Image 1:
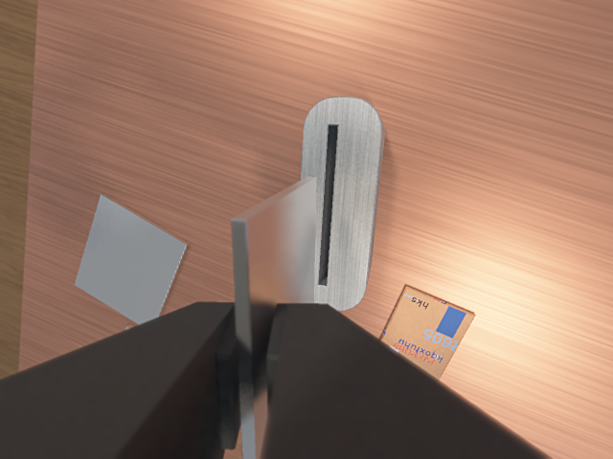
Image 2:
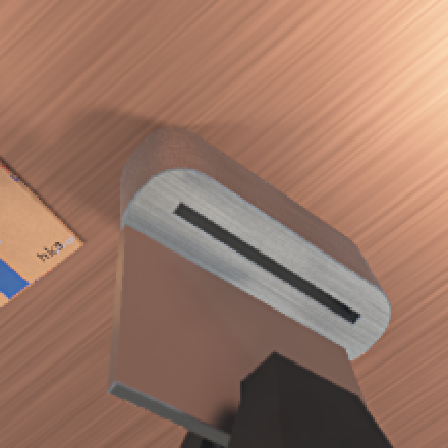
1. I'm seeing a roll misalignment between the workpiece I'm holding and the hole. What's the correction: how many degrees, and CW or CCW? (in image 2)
2° CW
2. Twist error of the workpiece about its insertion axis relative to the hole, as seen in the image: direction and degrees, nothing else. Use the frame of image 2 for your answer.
counterclockwise 2°
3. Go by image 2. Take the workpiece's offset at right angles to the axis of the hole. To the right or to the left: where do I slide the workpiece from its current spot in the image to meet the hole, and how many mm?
To the right, 8.9 mm
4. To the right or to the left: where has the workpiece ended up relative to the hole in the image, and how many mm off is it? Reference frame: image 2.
To the left, 8.9 mm
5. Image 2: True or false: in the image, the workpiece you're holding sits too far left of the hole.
True
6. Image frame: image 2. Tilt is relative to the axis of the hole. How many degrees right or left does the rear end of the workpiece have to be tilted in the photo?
2° right.
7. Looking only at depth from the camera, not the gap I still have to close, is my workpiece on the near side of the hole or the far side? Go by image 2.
It's on the near side.
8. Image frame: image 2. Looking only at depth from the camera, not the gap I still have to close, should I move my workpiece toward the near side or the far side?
Toward the far side.
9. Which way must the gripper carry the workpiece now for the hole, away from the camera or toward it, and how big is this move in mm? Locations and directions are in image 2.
Away from the camera, 10.8 mm.
